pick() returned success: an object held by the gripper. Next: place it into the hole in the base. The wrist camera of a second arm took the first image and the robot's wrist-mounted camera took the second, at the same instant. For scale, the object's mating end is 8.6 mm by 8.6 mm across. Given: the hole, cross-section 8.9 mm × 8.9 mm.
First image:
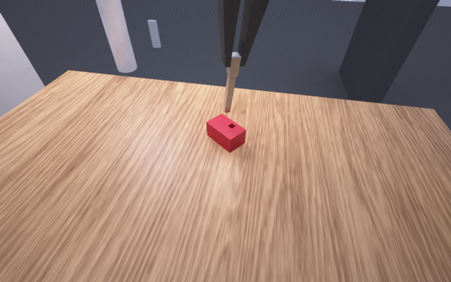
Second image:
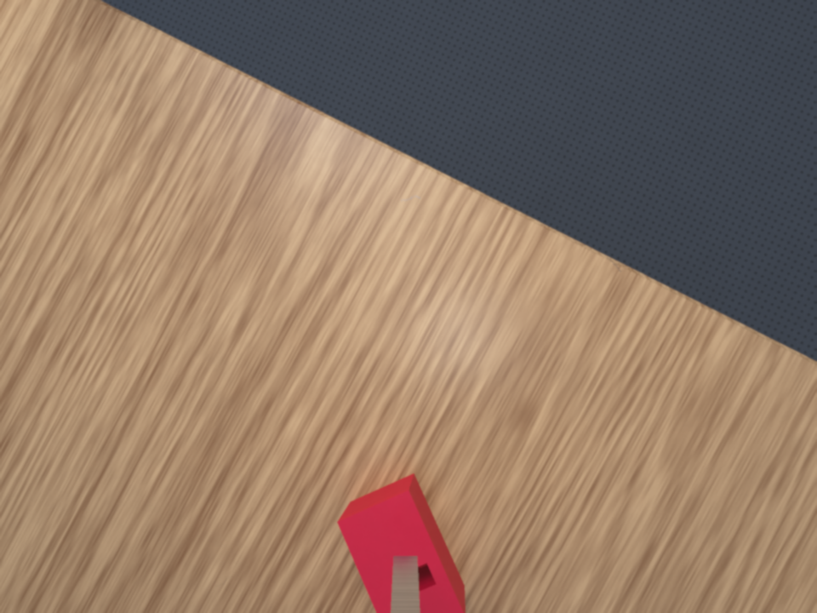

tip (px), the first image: [226, 110]
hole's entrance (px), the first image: [231, 126]
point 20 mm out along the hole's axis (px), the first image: [232, 115]
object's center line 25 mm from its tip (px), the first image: [228, 96]
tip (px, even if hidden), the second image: [405, 567]
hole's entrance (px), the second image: [421, 577]
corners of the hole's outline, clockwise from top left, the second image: [406, 571], [426, 562], [436, 584], [415, 592]
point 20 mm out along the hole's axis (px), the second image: [417, 602]
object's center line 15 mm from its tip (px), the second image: [405, 588]
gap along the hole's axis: 20.0 mm
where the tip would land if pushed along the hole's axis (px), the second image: [410, 545]
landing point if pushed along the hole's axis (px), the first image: [226, 121]

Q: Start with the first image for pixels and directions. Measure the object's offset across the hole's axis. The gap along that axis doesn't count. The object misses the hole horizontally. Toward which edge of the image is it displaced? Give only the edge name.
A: left

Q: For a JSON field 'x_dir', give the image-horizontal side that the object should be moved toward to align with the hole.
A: right

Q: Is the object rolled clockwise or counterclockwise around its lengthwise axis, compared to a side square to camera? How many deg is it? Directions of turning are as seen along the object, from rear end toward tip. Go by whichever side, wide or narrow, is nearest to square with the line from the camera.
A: Hard to tell from this view: probably between 29 deg clockwise and 33 deg counterclockwise. I'd look again from closer, or from another side.

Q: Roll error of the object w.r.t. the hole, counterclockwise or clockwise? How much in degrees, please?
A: 25 deg clockwise

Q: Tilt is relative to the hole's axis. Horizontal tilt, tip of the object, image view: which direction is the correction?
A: Right

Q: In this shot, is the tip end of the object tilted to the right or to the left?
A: It's tilted to the left.

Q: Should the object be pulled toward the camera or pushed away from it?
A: pulled

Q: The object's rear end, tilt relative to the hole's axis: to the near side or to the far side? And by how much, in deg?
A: 1 deg to the near side

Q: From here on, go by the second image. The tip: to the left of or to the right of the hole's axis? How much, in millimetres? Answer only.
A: 6.7 mm left

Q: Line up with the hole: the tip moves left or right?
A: right
